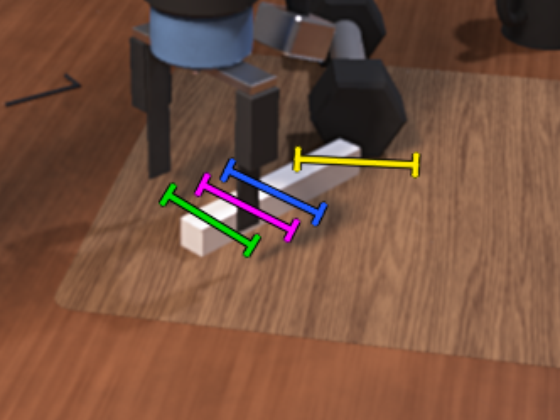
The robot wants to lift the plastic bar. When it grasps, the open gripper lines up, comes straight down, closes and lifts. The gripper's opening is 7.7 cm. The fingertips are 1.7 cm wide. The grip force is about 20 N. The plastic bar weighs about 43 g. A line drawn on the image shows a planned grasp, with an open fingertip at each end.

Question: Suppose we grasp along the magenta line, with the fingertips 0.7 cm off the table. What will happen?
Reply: It's held firmly, and lifts cleanly.
